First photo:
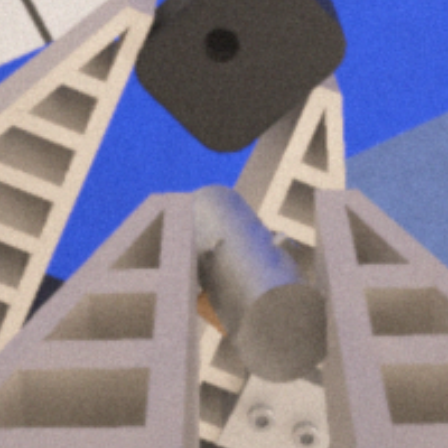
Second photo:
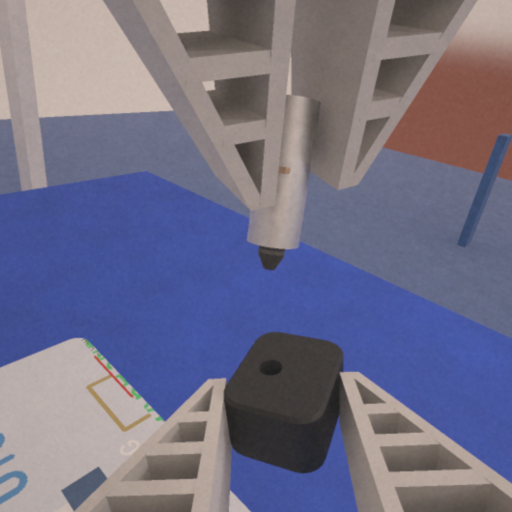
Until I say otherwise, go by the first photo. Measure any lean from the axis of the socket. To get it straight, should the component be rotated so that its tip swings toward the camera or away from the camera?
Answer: Toward the camera

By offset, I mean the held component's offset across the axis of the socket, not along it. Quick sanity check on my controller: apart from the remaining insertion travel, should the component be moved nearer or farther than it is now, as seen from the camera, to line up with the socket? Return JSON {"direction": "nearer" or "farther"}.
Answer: {"direction": "nearer"}

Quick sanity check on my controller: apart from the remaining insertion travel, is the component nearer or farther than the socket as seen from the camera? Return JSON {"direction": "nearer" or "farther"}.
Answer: {"direction": "farther"}

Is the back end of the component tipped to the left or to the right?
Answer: right

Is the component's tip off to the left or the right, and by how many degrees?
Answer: The left, 16°

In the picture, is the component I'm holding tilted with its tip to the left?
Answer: Yes

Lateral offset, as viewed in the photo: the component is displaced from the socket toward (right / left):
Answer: Left
